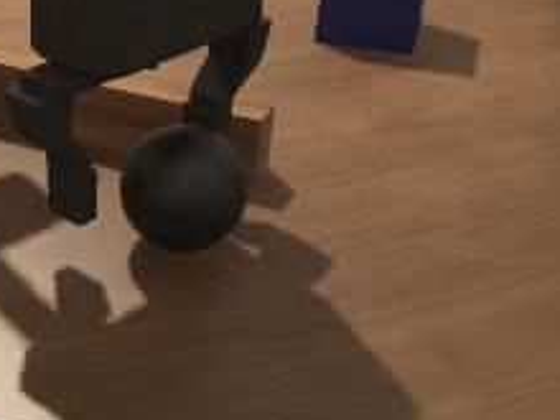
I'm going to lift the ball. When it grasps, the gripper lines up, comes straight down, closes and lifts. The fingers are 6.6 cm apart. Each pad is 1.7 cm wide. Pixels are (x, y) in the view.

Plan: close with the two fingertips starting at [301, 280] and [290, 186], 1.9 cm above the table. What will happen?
The fingers miss it, and close on air.
